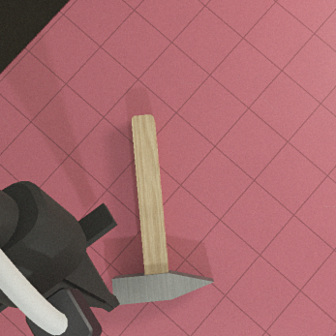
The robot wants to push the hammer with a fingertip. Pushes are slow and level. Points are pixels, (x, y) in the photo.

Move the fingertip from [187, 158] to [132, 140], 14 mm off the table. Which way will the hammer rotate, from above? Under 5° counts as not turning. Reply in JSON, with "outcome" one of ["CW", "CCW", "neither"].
{"outcome": "CCW"}
